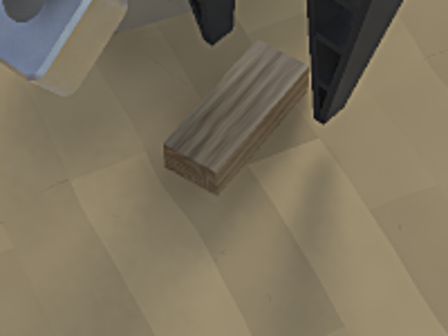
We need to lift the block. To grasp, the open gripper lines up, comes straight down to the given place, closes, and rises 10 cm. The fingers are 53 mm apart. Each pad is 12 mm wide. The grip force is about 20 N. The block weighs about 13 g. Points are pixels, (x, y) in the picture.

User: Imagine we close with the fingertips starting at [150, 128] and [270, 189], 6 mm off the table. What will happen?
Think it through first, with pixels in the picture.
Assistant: Way in: clear.
The fingers overlap it by 9 mm from their tips.
Width at the pads: 23 mm
Once gripped, the pads press on it head-on.
Weight: about 13 g
Center of mass: [237, 115], 22 mm horizontally from the middle of where it's gripped
The pads can hold that.
Answer: It's held firmly, and lifts cleanly.
